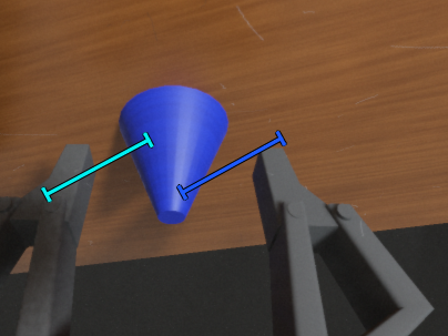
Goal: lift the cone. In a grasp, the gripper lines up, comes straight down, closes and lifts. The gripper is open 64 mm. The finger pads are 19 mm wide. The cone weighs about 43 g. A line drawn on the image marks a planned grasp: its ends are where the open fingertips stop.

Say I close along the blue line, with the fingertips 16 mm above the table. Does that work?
No.
